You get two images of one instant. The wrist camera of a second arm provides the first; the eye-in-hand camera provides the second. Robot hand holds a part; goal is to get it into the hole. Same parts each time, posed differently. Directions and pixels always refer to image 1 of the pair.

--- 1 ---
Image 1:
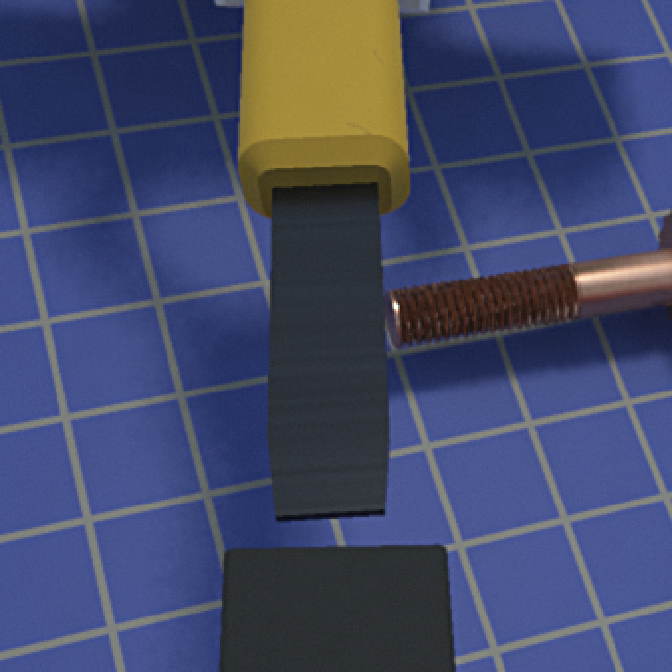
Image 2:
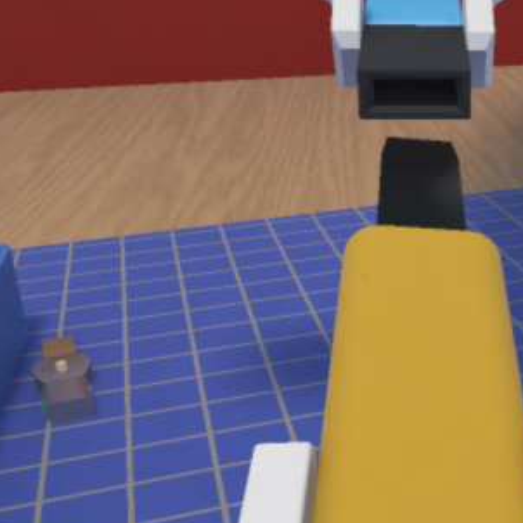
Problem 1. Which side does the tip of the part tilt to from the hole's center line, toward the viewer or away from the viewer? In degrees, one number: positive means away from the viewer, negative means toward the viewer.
0.0
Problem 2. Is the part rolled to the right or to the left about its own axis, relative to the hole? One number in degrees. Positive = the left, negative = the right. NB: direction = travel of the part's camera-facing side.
5.1
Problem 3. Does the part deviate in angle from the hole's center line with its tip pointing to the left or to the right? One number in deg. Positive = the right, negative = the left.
0.0
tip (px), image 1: (330, 516)
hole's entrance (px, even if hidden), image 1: (337, 570)

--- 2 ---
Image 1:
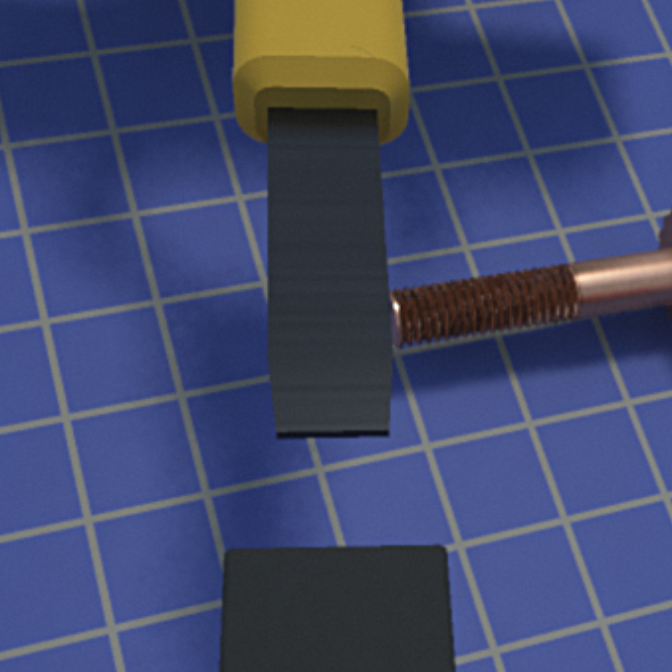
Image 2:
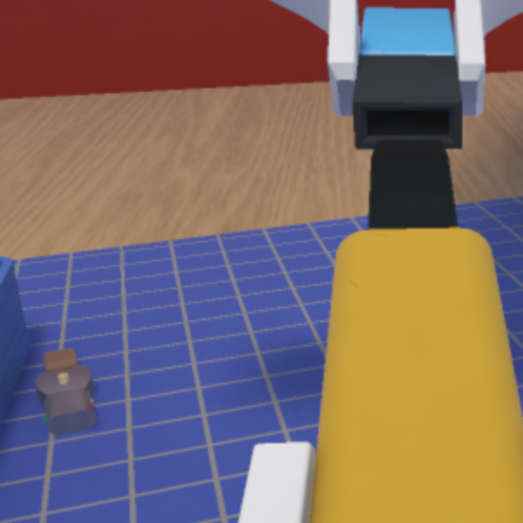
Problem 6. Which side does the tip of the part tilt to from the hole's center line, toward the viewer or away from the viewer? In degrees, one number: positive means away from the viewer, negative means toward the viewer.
0.1
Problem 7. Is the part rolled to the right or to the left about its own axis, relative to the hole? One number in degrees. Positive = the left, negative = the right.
0.0
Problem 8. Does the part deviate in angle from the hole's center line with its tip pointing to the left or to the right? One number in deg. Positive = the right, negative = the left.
0.8
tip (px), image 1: (333, 434)
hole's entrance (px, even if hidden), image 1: (337, 570)
